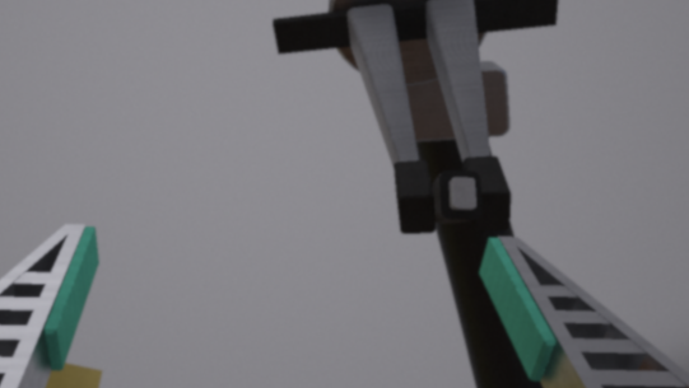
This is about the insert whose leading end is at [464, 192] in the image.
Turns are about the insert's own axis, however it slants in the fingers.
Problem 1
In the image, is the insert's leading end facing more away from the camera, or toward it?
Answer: Toward

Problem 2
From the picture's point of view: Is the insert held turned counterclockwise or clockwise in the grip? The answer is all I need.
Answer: Clockwise
